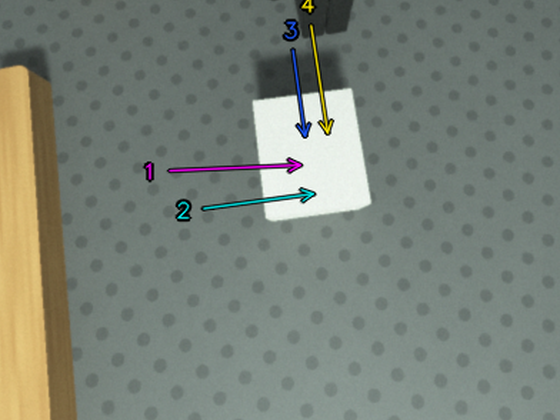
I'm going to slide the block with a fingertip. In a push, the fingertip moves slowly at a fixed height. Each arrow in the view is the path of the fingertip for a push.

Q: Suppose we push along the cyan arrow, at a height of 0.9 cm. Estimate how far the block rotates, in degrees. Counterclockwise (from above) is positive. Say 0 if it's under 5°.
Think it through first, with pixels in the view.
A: The push goes from (203, 208) to (313, 193).
In the view, it goes mostly right.
The center of mass is at (309, 158).
The push's line passes below the center of mass.
Pushing right, below the center of mass, turns it counterclockwise.
Answer: 30
